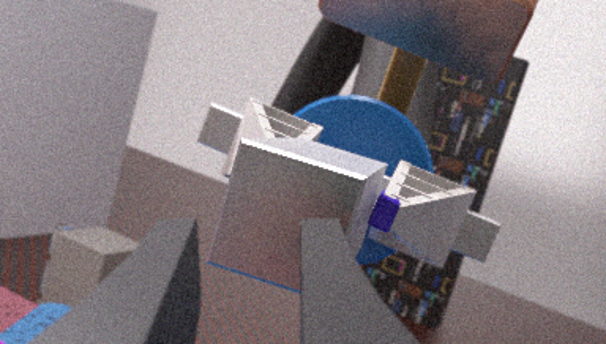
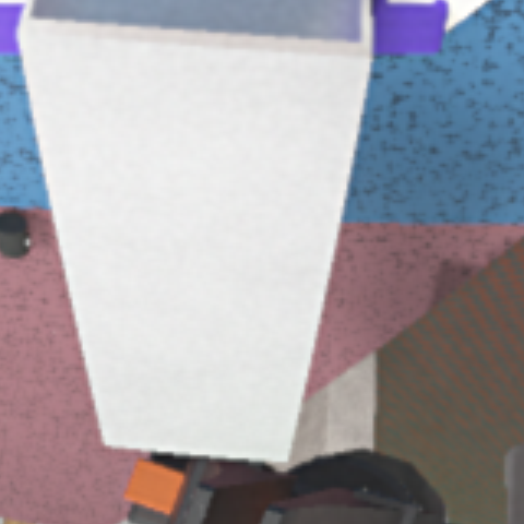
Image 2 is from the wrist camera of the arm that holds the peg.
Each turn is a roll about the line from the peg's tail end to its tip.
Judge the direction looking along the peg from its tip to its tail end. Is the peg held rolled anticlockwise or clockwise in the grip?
anticlockwise

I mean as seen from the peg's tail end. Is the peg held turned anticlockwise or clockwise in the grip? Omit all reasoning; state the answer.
clockwise

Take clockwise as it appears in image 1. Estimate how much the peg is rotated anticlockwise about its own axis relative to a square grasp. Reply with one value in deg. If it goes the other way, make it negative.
6

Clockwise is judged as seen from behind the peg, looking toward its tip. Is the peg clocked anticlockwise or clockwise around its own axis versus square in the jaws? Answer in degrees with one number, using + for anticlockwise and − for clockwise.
-6
